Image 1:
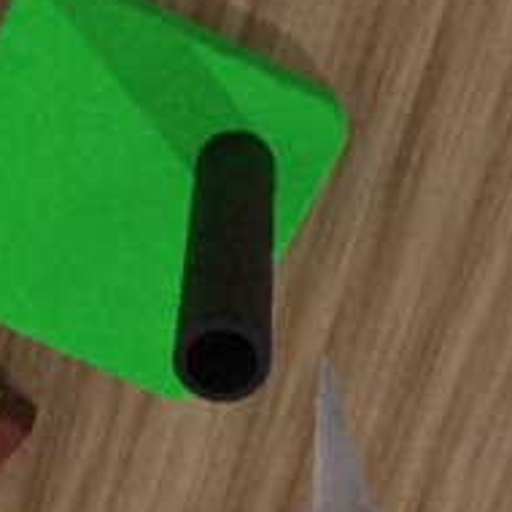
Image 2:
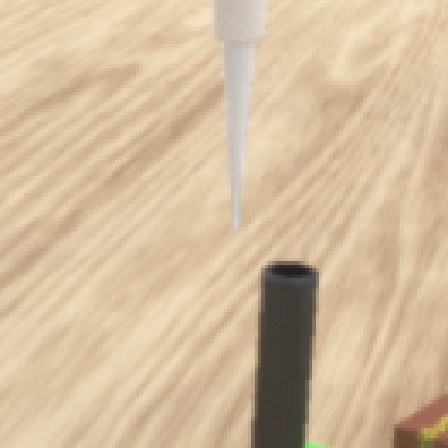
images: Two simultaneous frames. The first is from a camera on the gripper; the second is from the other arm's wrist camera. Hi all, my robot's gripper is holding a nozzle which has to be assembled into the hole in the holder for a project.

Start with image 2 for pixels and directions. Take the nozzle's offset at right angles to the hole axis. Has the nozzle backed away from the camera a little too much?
No

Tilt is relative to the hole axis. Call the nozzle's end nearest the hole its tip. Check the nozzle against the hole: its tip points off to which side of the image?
Right

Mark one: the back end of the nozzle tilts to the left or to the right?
left

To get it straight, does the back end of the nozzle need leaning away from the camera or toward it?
Away from the camera

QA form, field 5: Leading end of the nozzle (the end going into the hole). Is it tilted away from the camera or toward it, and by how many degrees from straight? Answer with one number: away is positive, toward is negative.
2.2°

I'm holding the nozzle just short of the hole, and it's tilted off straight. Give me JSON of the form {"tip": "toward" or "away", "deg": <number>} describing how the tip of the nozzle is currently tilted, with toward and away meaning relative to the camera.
{"tip": "away", "deg": 2.2}

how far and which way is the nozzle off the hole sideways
10.5 mm left

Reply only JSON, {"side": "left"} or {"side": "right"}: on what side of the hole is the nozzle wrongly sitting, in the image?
{"side": "left"}
